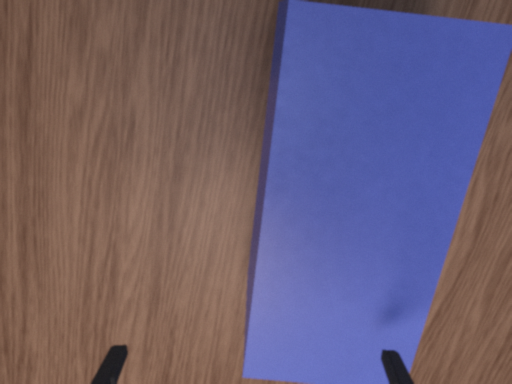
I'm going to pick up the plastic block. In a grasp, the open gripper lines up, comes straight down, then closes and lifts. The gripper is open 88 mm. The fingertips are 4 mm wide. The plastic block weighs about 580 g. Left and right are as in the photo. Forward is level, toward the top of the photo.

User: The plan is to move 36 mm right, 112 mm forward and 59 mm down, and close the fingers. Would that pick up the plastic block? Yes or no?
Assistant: No

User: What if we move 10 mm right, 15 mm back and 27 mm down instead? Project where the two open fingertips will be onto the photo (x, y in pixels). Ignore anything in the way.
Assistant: [173, 331] and [385, 335]

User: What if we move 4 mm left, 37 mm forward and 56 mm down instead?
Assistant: [145, 190] and [349, 193]

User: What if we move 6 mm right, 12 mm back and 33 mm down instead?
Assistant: [166, 317] and [372, 320]
